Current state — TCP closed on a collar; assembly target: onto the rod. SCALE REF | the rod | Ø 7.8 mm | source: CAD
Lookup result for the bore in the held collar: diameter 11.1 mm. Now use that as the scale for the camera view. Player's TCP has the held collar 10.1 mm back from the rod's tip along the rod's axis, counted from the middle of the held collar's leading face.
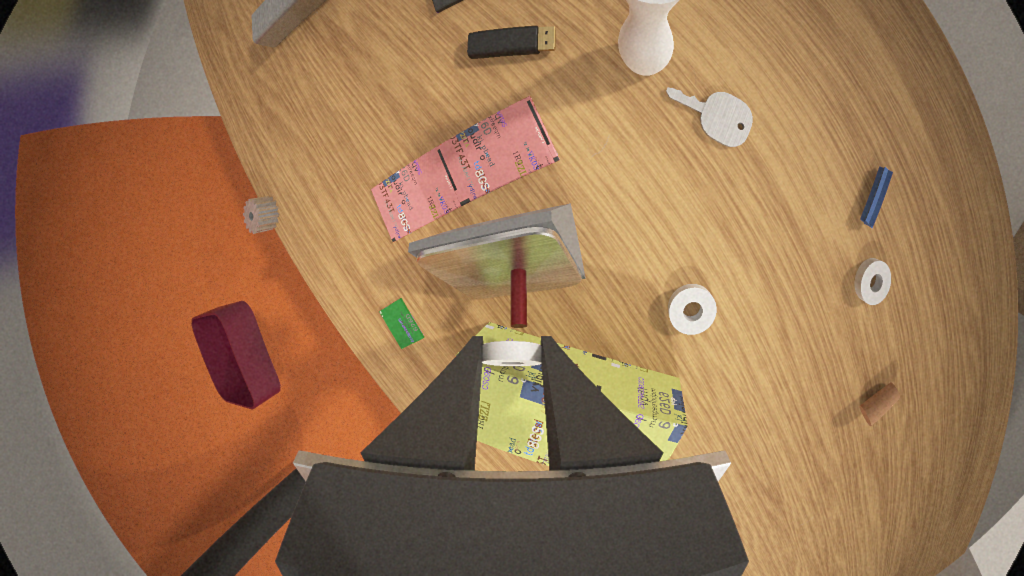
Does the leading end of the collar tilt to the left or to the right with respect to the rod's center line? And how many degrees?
right, 1°

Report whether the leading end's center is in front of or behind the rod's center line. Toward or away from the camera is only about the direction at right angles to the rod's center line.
in front

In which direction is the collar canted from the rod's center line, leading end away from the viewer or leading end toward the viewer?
toward

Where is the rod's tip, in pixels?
(518, 326)

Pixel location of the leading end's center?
(512, 345)

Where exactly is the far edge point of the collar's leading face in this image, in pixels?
(512, 350)

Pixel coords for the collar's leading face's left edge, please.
(482, 345)

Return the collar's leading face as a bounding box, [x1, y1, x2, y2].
[482, 340, 541, 350]

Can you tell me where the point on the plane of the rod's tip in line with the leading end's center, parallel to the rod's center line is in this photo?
(512, 324)

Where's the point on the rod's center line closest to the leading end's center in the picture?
(519, 347)
